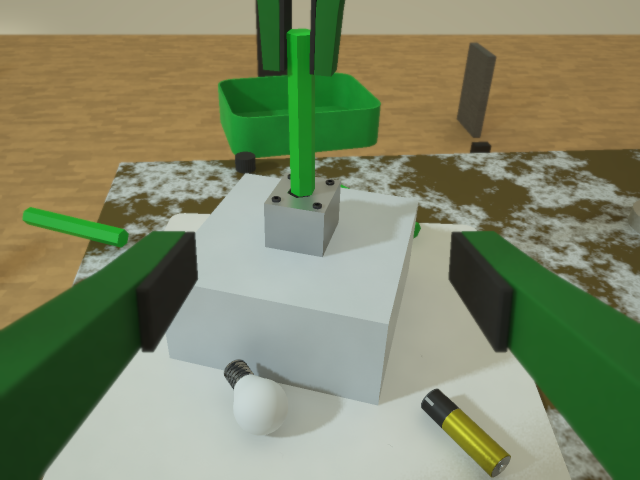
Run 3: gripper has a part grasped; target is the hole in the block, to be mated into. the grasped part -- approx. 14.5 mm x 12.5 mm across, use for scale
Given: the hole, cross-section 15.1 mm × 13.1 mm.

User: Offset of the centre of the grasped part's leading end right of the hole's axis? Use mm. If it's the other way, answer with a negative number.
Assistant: 1.6
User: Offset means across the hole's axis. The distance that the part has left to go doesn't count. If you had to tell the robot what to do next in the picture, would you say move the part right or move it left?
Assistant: I'd say move it left.
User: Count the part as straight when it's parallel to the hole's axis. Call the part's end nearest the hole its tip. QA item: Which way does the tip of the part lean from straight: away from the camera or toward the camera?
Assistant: The tip leans 2° away from the camera.
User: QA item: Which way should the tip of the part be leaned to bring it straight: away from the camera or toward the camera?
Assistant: The tip should be leaned 2° toward the camera.
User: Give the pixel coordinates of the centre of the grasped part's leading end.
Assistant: (302, 190)
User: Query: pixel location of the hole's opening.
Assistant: (300, 191)
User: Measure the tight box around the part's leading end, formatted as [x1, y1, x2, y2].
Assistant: [291, 184, 314, 196]
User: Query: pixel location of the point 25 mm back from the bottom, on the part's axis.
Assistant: (302, 151)
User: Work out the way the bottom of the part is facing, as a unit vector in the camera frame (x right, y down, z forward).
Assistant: [-0.01, 0.82, 0.57]
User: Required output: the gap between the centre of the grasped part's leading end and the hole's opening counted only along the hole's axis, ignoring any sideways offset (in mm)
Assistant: 0.4
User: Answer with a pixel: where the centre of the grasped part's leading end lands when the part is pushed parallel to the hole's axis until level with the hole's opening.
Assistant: (302, 191)
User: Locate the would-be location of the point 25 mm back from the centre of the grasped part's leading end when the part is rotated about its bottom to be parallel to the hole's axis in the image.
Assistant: (303, 151)
